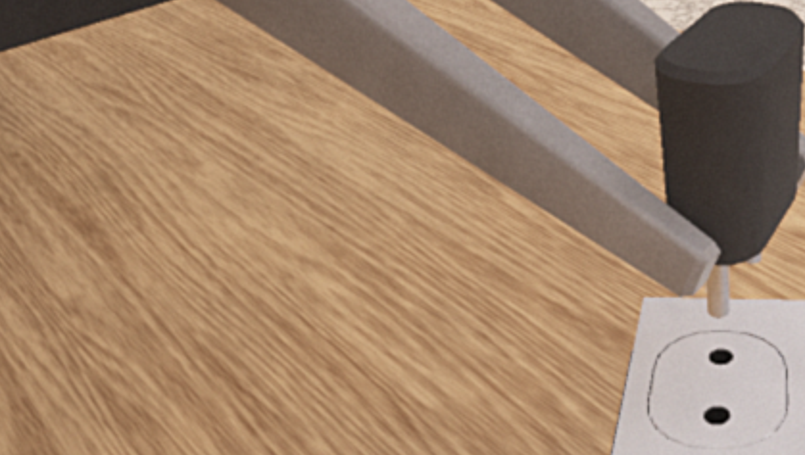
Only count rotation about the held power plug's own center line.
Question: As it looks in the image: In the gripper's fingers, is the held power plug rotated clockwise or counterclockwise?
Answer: counterclockwise

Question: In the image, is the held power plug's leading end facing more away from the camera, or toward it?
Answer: away

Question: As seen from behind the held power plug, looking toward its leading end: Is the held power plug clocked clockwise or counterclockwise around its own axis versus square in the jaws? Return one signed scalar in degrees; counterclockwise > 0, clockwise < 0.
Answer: 9
